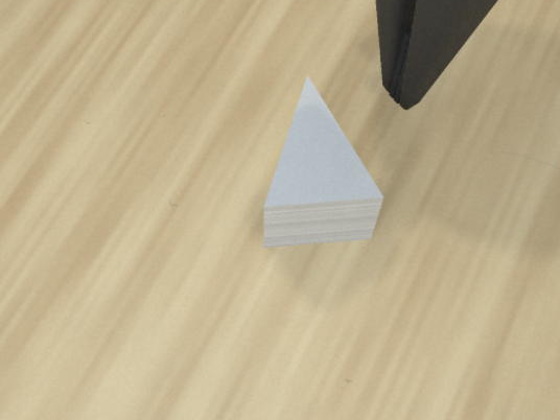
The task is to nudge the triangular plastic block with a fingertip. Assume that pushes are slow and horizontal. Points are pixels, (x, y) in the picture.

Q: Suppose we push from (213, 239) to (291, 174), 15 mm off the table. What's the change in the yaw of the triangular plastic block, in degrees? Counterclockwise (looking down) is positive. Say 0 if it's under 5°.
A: 0
